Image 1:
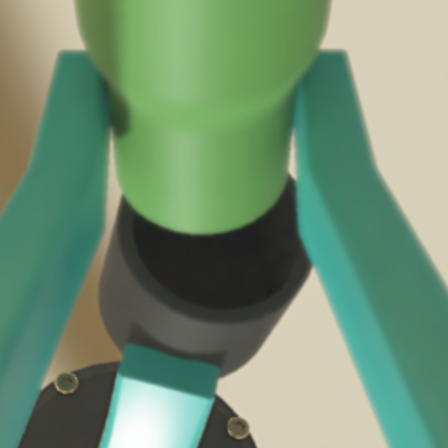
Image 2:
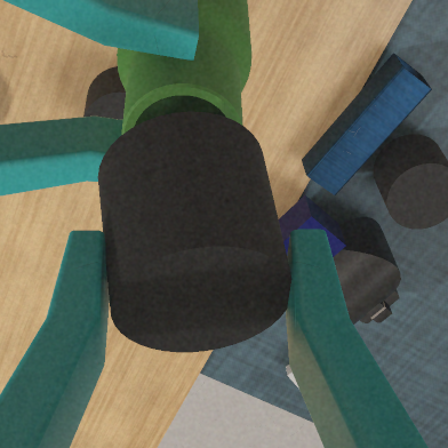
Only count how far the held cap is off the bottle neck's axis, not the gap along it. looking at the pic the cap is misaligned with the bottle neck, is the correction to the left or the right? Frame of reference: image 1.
to the left
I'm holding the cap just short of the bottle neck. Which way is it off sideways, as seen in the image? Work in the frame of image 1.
Right.
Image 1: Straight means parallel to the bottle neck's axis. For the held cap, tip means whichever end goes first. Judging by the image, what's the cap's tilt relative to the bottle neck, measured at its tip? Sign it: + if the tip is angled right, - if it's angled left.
10°
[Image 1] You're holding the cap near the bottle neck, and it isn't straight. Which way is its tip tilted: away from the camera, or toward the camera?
toward
